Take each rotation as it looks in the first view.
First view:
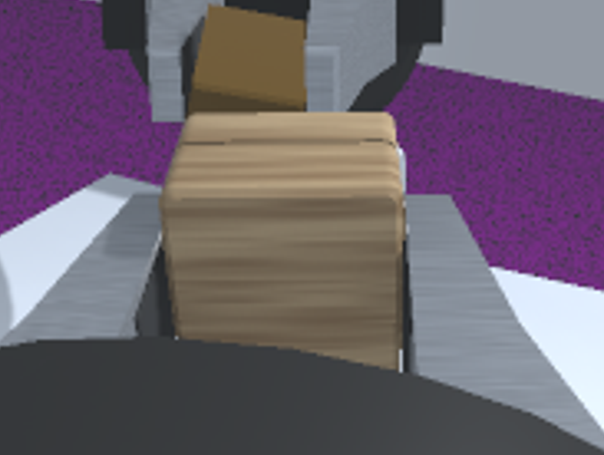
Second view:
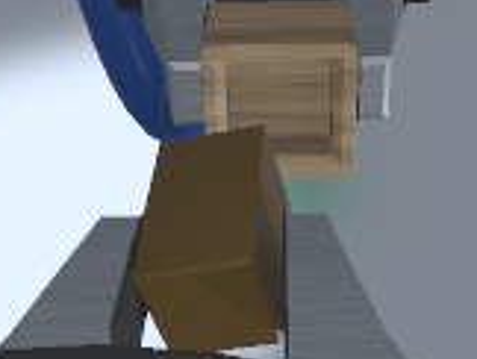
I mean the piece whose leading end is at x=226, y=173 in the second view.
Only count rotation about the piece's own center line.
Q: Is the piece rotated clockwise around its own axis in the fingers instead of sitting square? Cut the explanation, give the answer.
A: Yes
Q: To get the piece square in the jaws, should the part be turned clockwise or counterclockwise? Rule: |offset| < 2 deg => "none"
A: Counterclockwise
